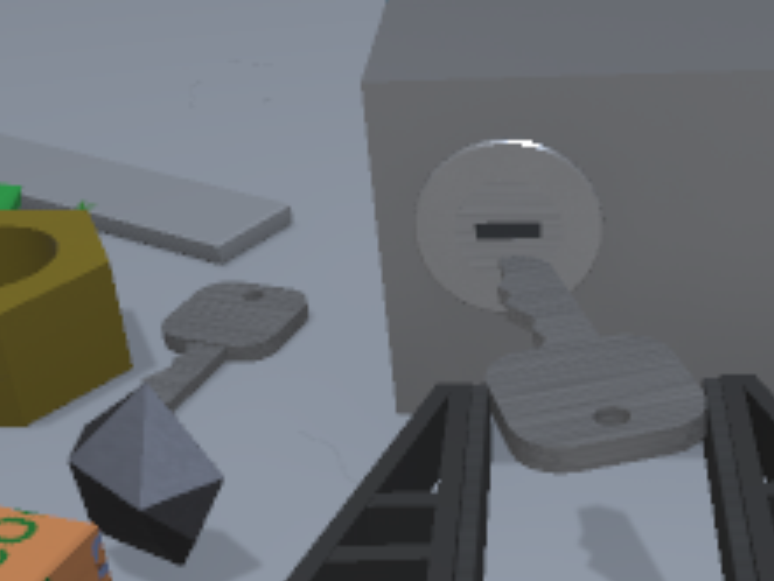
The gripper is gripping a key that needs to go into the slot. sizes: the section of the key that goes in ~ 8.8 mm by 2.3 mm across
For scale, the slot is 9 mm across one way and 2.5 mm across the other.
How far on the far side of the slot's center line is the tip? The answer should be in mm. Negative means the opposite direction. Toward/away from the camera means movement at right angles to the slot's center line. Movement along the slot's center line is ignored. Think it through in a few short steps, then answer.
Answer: Tip at (509, 264), slot at (508, 230)
Gap along the axis ≈ 11.8 mm
Pushed straight in, it lands at (511, 225)
Its miss has a component of 4.9 px to the near side
Scale that way ≈ 6.69 px/mm
Offset = 4.9 / 6.69 = 0.7 mm
Answer: -0.7
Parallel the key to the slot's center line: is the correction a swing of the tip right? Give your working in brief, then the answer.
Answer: Tip at (509, 264)
30 mm back along its center line: (575, 370)
If it were straight, that would be at (502, 383)
The difference has a component of 72.3 px right
At about 8.84 px/mm, that's 72.3 / 8.84 = 8.2 mm
Its back end leans asin(8.2 / 30) = 16° that way, so its tip points left
Answer: Yes
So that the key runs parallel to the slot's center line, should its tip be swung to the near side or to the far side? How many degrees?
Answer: Near side, 3°
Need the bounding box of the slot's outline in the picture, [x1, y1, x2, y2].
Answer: [474, 221, 541, 239]
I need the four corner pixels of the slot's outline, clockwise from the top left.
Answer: (474, 223), (541, 221), (541, 238), (476, 239)
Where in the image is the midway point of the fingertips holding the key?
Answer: (596, 409)
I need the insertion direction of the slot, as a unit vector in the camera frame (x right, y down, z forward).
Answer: [-0.01, -0.55, 0.84]
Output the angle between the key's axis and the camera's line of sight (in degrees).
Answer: 28°
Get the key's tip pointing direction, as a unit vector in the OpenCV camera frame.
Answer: [-0.28, -0.50, 0.82]
